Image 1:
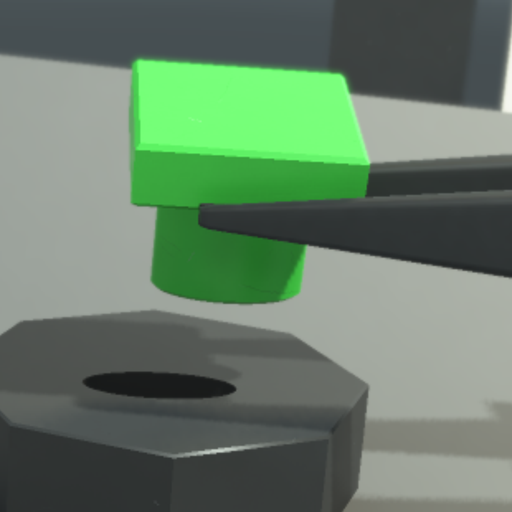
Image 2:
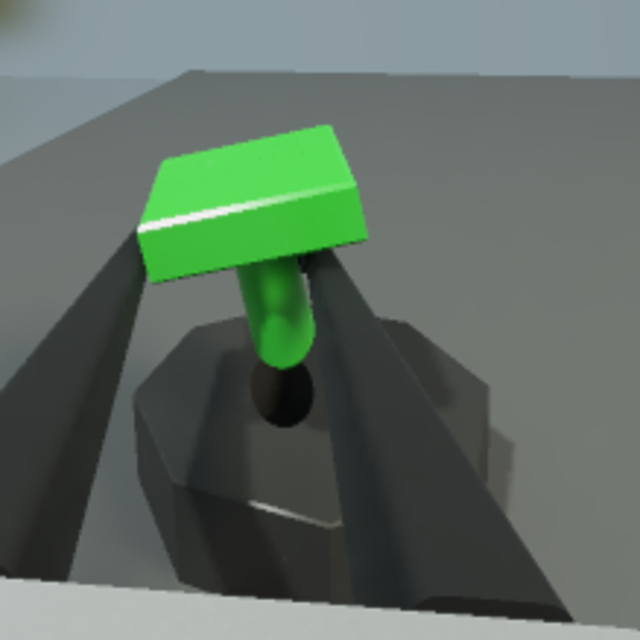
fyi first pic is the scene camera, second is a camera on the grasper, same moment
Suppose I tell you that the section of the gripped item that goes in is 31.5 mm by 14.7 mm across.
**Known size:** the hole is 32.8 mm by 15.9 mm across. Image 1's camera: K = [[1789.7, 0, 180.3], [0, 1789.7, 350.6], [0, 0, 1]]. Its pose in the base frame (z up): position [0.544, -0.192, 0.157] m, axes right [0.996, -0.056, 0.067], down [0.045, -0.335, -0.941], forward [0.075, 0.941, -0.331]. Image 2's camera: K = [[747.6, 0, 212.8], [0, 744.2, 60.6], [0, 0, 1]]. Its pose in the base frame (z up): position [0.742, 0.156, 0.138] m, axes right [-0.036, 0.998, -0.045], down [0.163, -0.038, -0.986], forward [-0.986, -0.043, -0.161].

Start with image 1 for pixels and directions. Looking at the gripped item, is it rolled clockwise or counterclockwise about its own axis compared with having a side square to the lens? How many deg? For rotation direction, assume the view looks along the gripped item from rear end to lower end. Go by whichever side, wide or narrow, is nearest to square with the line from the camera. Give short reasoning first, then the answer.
Across its lower end, its midline runs from (157, 285) to (292, 293)
Square to the camera, that would run from (157, 282) to (293, 297)
So it's rolled about 6° counterclockwise
=> Counterclockwise, 6 degrees

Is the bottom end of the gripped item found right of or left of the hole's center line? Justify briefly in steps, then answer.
Lower end at (225, 289), hole at (159, 385)
Gap along the axis ≈ 21.7 mm
Pushed straight in, it lands at (217, 386)
Its miss has a component of 57.9 px right
Scale that way ≈ 4.72 px/mm
Offset = 57.9 / 4.72 = 12.3 mm
=> Right

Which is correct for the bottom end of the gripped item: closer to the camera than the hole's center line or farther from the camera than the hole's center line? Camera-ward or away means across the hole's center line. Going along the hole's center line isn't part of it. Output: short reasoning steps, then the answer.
Image 1: lower end at (225, 289), hole at (159, 385)
Image 2: lower end at (283, 332), hole at (281, 386)
Let g be the gap along the axis, d the offset away from image 1's camera, and s the offset to the right in image 1
s ≈ 12.3 mm
In image 1 it looks 20.8 mm out along the axis: 0.94 g + 0.35 d - 0.01 s = 20.8
In image 2 it looks 0.9 mm across the axis (right is positive): 1.0 d - 0.05 s = 0.9
Solving: g = 21.7 mm, d = 1.5 mm
=> Farther

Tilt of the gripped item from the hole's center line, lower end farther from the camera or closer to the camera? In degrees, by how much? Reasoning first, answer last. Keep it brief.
If it were straight, the gripped item would be seen about 73° from end-on
It's seen about 62° from end-on
Its rear end leans 73 - 62 = 11° closer to the camera, so its lower end points farther from the camera
=> Farther, 11 degrees

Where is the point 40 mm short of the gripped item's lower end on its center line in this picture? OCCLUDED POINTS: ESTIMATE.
(245, 111)

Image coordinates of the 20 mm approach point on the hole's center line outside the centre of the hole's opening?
(165, 295)

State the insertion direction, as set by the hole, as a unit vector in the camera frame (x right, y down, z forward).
[-0.07, 0.94, 0.33]

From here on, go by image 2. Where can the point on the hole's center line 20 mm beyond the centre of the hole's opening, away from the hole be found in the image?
(279, 313)

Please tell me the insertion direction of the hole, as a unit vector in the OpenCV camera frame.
[0.04, 0.99, 0.16]

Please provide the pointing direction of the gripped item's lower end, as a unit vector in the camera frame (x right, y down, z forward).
[0.23, 0.96, 0.16]

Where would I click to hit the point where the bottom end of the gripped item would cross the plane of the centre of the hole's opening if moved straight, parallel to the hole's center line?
(286, 416)
